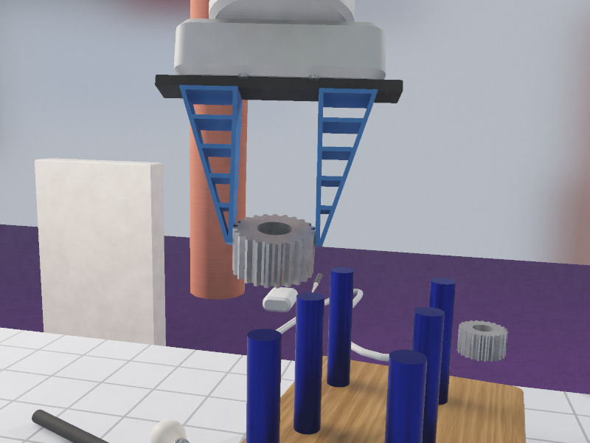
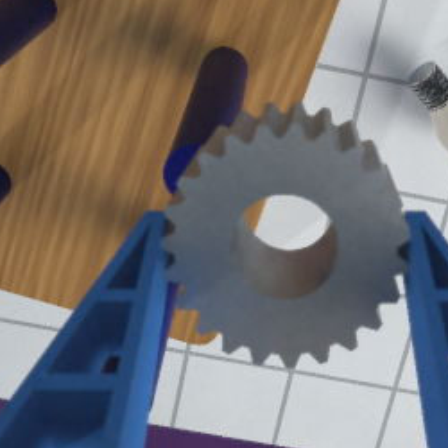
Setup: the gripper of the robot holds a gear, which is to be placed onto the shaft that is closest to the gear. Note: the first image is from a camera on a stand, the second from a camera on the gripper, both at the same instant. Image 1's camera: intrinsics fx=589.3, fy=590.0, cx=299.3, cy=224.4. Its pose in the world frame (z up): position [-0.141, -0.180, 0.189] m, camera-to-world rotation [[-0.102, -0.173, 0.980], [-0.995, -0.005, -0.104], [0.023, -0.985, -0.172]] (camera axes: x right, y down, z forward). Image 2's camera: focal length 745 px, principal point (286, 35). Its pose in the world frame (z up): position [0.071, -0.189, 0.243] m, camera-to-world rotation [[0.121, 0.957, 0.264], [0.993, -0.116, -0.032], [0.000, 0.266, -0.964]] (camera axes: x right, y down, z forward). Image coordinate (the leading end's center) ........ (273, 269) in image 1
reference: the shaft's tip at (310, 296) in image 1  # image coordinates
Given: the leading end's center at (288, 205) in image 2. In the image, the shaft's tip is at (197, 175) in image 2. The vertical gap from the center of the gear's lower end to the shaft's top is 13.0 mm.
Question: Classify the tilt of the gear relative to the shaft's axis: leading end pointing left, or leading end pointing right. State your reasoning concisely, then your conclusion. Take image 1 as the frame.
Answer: Leading end at (273, 269)
20 mm back along its center line: (274, 231)
If it were straight, that would be at (273, 229)
The difference has a component of 1.2 px right
At about 2.09 px/mm, that's 1.2 / 2.09 = 0.6 mm
Its rear end leans asin(0.6 / 20) = 2° that way, so its leading end points left
So: Left

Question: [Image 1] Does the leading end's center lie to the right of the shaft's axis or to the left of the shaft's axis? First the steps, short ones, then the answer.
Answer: Leading end at (273, 269), shaft at (310, 296)
Gap along the axis ≈ 13.0 mm
Pushed straight on, it lands at (272, 295)
Its miss has a component of 37.9 px left
Scale that way ≈ 2.04 px/mm
Offset = 37.9 / 2.04 = 18.6 mm
So: Left

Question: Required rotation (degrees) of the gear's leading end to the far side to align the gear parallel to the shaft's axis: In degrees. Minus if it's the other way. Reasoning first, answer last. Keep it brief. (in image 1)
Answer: If it were straight, the gear would be seen about 76° from end-on
It's seen about 65° from end-on
Its rear end leans 76 - 65 = 11° to the near side, so its leading end points to the far side
So: -11
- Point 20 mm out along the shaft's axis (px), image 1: (311, 256)
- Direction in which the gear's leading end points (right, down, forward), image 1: [-0.05, 0.93, 0.36]
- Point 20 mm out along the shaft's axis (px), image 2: (183, 225)
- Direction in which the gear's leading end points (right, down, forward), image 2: [0.03, -0.08, 1.00]
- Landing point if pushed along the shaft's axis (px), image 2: (288, 174)
